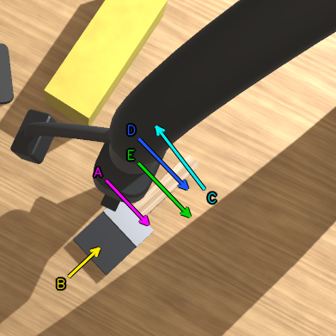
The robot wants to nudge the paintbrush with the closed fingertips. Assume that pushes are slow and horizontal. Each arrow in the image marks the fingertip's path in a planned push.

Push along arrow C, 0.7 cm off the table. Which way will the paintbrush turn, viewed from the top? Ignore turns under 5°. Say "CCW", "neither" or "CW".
CCW
